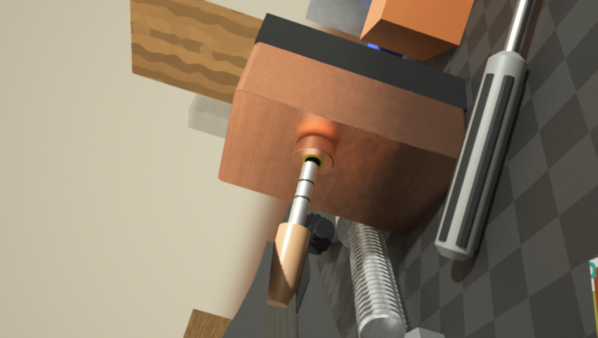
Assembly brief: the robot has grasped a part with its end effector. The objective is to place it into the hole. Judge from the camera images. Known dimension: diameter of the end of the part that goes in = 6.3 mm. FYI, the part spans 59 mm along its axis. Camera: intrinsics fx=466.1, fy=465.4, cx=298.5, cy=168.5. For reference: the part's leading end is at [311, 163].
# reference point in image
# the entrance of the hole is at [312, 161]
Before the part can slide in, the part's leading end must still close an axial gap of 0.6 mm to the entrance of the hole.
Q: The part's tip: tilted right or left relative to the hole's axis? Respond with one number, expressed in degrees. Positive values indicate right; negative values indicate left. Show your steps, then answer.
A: Tip at [311, 163]
50 mm back along its center line: [282, 280]
If it were straight, that would be at [287, 270]
The difference has a component of 3.1 px left
At about 2.84 px/mm, that's 3.1 / 2.84 = 1.1 mm
Its back end leans asin(1.1 / 50) = 1° that way, so its tip points right
Final answer: 1
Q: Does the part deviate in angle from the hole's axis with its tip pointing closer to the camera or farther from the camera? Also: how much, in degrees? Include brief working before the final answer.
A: If it were straight, the part would be seen about 49° from end-on
It's seen about 60° from end-on
Its back end leans 60 - 49 = 11° farther from the camera, so its tip points closer to the camera
Final answer: closer, 11°
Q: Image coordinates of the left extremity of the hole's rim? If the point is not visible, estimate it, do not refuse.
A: [305, 160]
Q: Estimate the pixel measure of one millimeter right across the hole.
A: 2.4
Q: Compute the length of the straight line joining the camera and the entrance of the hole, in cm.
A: 19.2 cm
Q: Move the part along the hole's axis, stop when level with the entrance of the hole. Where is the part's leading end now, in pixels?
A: [311, 162]
